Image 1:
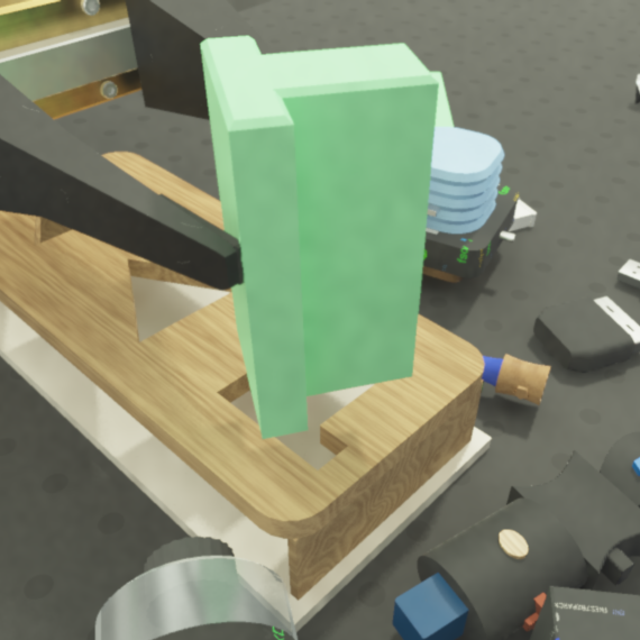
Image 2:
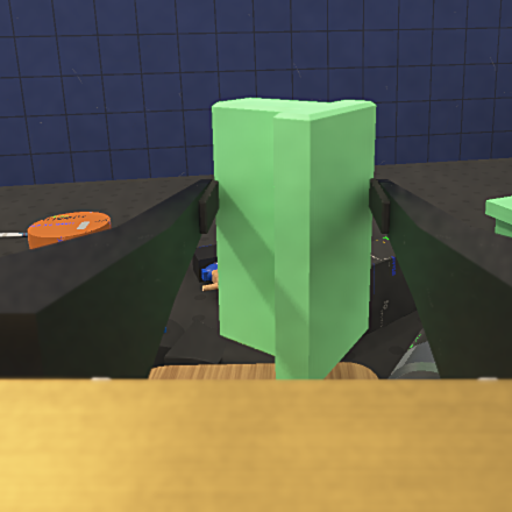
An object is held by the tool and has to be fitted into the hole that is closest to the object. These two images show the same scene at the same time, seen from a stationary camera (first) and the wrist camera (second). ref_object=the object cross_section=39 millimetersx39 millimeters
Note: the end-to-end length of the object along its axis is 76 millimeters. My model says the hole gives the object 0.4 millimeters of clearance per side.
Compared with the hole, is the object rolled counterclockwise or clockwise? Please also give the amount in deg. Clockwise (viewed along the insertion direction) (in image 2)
32° clockwise

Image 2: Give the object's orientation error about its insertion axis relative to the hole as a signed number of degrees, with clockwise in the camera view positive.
32°

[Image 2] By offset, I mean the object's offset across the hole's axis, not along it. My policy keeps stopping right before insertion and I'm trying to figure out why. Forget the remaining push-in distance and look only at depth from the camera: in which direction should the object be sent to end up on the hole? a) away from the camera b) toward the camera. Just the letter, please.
b

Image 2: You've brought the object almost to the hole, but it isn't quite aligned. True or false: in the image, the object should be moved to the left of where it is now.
True

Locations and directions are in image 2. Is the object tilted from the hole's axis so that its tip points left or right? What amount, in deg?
1° left
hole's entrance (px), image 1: (317, 391)
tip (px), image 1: (326, 369)
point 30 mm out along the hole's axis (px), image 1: (317, 307)
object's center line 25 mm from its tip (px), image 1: (325, 290)
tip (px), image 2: (286, 342)
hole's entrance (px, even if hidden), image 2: (263, 422)
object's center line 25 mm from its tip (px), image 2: (286, 269)
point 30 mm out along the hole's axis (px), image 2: (260, 333)
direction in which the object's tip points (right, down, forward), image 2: [0.00, 0.98, 0.22]
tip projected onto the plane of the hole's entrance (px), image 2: (287, 398)
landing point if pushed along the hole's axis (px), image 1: (326, 424)

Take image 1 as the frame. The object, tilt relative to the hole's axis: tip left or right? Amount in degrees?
1° right
